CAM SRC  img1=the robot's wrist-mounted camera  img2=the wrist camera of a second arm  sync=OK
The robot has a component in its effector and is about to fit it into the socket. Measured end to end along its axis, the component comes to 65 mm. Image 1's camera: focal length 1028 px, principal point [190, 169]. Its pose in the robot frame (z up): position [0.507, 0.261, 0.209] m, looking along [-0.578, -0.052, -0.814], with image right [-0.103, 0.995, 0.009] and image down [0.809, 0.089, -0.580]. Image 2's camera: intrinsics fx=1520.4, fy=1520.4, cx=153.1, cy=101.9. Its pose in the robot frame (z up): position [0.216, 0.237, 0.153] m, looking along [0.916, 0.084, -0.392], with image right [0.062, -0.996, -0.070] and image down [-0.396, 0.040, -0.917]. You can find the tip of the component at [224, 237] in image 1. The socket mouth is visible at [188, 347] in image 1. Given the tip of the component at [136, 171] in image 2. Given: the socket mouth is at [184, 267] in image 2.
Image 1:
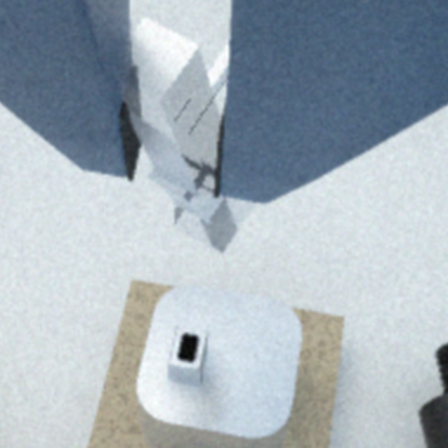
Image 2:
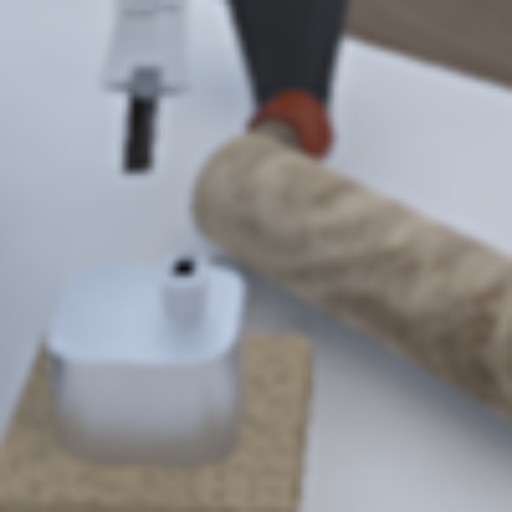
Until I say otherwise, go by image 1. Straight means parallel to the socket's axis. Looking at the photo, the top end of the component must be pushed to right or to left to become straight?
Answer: right
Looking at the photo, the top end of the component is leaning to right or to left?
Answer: left
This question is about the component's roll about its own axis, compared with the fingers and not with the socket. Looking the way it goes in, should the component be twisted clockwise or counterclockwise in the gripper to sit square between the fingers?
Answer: It should be twisted counterclockwise in the gripper.
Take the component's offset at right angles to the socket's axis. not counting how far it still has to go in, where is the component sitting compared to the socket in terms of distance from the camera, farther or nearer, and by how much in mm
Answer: farther, 10.4 mm
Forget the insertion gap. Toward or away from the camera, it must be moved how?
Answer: Toward the camera
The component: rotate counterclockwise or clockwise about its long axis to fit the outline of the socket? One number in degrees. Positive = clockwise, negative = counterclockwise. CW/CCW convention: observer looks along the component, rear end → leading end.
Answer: -23
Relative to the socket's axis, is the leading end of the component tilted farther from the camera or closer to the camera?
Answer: Farther
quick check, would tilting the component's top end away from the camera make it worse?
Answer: no
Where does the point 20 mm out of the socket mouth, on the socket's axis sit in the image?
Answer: [189, 295]
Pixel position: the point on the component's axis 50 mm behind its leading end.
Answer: [174, 115]
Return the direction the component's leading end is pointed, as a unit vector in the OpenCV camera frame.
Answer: [0.16, 0.37, 0.91]
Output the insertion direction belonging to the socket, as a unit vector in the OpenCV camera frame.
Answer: [-0.01, 0.58, 0.81]
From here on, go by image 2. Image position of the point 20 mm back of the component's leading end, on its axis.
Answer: [149, 34]
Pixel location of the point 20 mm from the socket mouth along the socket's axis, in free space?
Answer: [175, 152]
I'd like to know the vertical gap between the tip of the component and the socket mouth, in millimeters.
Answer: 22.1 mm
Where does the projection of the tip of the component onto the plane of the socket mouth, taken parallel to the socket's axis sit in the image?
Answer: [147, 304]
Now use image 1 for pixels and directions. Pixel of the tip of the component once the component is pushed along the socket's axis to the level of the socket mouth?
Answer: [220, 299]
